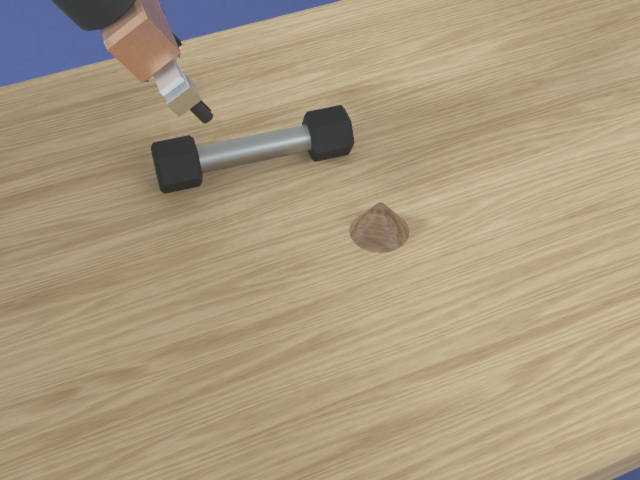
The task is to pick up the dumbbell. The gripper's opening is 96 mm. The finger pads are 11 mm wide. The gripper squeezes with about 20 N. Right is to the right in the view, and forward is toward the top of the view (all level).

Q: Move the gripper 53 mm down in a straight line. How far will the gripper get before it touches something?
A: All the way
